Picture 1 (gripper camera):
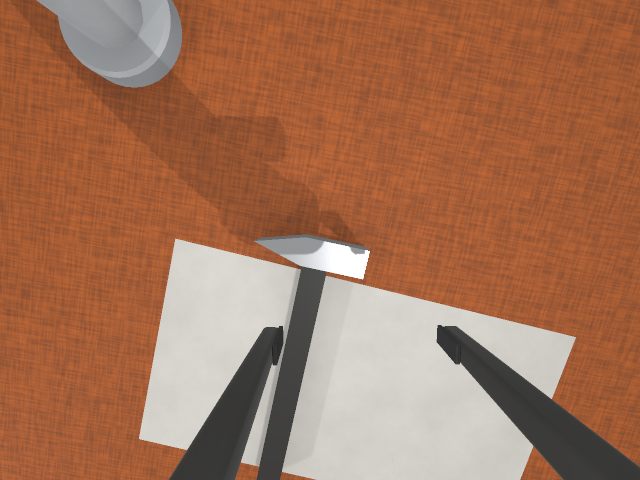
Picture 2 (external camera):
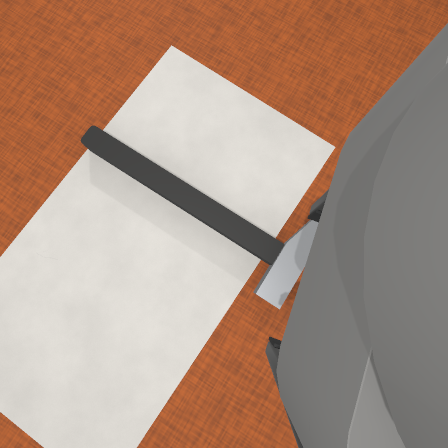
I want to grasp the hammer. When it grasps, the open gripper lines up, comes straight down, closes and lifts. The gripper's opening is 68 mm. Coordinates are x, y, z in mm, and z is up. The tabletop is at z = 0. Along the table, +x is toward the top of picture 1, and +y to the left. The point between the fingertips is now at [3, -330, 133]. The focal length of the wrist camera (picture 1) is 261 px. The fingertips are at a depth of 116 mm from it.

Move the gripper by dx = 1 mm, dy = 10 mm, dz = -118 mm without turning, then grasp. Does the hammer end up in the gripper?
Yes
